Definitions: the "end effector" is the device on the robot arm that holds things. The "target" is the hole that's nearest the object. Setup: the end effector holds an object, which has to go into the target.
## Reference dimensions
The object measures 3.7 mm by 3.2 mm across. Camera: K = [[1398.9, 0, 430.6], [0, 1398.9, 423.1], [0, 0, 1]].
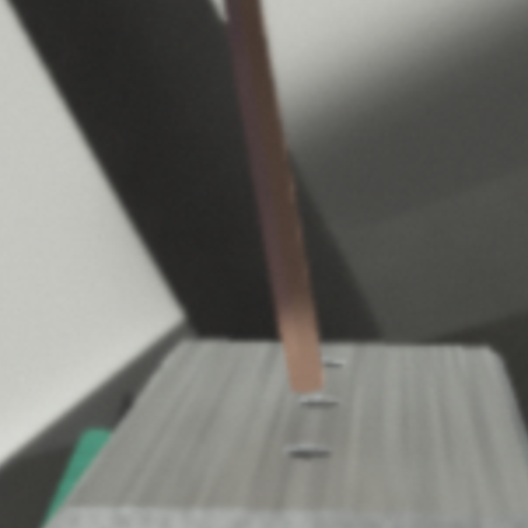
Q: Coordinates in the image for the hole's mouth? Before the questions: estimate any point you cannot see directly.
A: (318, 401)

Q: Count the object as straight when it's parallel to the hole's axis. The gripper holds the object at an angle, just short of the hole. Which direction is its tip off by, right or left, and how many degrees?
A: Right, 9 degrees

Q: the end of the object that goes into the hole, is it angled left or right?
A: right

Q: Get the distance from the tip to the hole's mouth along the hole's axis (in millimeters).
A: 2 mm

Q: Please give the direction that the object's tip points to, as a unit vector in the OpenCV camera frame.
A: [0.12, 0.90, 0.43]

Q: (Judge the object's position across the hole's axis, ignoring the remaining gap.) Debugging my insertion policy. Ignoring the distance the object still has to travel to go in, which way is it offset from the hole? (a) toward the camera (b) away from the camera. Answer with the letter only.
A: a

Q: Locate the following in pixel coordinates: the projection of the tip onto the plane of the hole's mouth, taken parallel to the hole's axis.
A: (308, 410)

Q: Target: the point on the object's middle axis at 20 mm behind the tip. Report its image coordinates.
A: (274, 189)

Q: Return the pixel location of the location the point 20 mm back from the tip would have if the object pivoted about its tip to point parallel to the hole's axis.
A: (309, 180)

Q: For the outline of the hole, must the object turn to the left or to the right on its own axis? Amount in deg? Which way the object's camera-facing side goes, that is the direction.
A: Can't tell exactly from this view: somewhere between 4° left and 40° right. I'd look again from closer, or from another side.

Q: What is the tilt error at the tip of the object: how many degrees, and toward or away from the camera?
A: 10° away from the camera

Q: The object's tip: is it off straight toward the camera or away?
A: Away, by 10°.

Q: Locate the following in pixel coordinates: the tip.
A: (308, 387)
